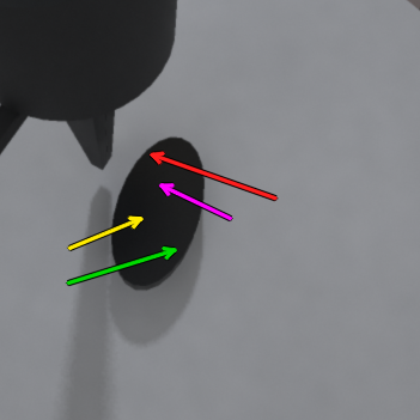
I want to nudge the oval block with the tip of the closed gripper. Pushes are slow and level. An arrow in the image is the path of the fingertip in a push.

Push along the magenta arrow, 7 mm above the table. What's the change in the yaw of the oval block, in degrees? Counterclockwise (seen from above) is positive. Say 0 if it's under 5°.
32
